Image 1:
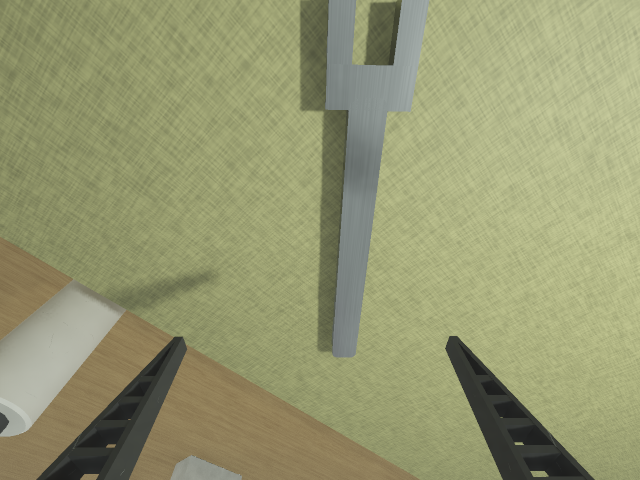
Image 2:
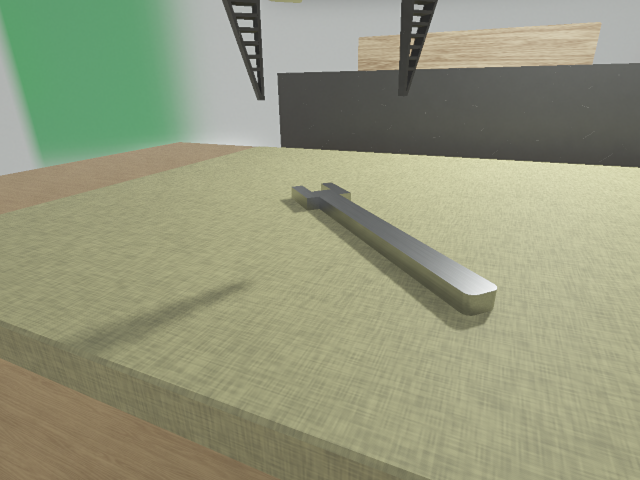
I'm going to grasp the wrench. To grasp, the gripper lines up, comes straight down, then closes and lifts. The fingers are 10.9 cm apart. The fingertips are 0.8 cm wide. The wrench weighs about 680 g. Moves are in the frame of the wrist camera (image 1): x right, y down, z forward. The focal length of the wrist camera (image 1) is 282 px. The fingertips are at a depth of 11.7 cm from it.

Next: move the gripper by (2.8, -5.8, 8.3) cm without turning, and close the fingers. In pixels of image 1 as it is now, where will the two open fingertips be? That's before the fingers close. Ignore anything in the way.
(280, 217) and (433, 218)

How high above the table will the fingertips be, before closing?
0.8 cm

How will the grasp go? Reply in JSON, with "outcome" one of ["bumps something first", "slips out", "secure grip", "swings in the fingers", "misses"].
{"outcome": "secure grip"}

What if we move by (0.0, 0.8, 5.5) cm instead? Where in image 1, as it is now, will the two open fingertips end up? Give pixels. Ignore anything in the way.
(228, 323) and (406, 322)

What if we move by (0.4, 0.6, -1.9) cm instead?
(171, 380) and (482, 379)

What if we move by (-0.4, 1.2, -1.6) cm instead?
(153, 392) and (456, 391)

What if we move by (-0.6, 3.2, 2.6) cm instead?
(197, 388) and (413, 388)
